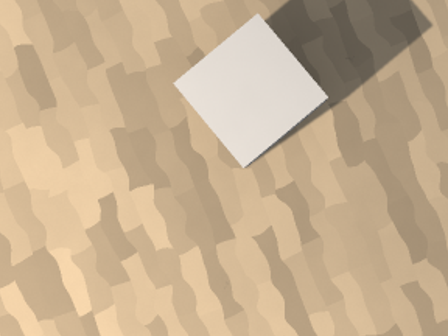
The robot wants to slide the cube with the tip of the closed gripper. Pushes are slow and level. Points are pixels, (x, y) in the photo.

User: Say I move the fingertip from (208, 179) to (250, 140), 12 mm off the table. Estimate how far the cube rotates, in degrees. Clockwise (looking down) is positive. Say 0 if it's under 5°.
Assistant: -16
